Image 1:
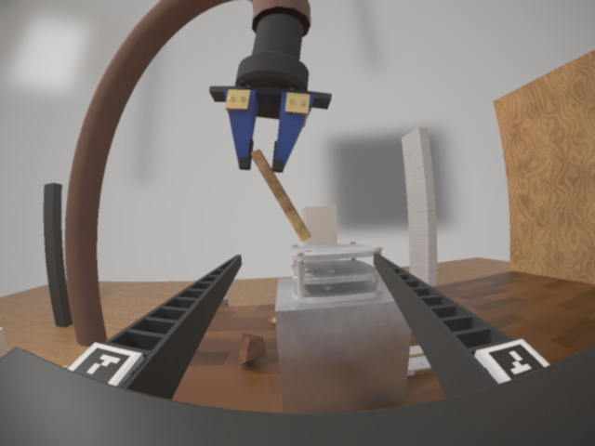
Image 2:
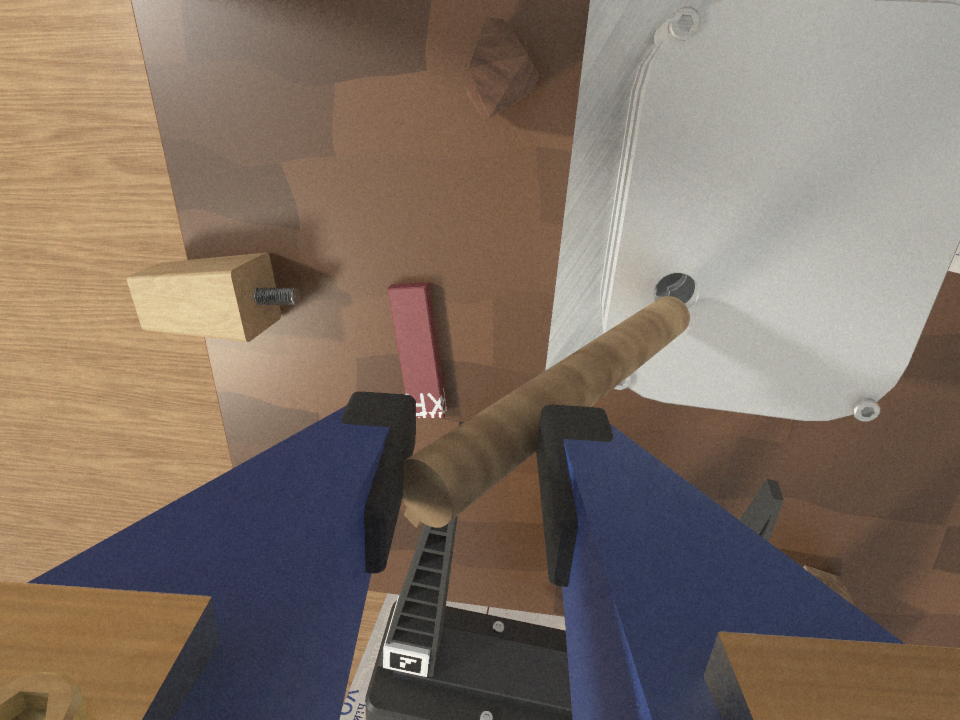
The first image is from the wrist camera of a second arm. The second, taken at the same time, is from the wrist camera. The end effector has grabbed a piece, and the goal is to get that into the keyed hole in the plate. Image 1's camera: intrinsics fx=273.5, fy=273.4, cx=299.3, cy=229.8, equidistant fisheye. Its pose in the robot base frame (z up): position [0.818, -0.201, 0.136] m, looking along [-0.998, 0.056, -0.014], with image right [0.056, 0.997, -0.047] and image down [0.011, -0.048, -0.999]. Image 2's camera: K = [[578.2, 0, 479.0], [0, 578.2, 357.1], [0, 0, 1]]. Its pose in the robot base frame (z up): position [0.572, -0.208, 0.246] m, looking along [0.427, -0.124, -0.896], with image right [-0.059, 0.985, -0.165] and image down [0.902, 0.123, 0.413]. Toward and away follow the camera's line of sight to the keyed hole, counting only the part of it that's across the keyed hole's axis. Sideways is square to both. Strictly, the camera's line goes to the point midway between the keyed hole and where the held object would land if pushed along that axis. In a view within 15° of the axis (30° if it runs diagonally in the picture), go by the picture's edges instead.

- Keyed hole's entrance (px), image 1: [309, 251]
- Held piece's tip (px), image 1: [306, 239]
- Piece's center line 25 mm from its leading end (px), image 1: [289, 210]
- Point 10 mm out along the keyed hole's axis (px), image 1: [309, 237]
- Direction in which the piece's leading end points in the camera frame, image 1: [0.51, 0.86, 0.05]
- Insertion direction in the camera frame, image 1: [0.05, 1.00, 0.01]
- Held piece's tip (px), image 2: [669, 316]
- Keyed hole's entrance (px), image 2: [675, 293]
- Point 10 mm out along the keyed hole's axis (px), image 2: [682, 308]
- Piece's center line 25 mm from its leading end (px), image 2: [618, 353]
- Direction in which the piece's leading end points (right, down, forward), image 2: [0.61, -0.32, 0.73]
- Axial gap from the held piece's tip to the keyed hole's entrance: 9.4 mm
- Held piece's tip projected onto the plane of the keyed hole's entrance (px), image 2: [663, 301]
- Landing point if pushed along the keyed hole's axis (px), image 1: [307, 251]

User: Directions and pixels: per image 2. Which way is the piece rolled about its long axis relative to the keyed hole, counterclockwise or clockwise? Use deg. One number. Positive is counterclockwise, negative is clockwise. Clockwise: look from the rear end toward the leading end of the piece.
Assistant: -21

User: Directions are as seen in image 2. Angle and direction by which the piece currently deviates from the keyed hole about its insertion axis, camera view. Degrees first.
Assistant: 21° clockwise

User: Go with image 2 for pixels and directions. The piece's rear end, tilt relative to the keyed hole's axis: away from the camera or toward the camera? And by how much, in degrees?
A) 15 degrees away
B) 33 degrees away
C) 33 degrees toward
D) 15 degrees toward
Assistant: D

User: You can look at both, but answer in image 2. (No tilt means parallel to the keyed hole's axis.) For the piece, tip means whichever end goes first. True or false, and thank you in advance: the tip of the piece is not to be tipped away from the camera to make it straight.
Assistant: True

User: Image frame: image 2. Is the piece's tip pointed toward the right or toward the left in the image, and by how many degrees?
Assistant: Toward the right, 24°

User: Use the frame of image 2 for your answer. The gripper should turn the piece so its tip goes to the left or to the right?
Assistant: So the tip goes to the left.

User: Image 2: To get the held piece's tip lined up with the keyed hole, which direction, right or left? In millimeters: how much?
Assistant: 3.1 mm right

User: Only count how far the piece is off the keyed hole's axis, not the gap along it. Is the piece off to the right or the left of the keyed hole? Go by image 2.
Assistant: It's off to the left.

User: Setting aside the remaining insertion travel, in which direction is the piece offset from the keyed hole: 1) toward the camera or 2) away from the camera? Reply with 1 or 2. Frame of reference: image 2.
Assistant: 2

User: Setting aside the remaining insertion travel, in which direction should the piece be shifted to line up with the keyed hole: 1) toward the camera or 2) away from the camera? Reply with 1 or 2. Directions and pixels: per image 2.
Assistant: 1

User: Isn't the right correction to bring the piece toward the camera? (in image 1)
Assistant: No

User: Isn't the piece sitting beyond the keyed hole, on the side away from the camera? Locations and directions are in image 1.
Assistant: No

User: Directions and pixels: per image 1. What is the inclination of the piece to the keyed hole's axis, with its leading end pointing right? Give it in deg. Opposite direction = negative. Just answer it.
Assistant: 28

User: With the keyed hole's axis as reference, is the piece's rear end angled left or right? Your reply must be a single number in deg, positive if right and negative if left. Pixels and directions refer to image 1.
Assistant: -28
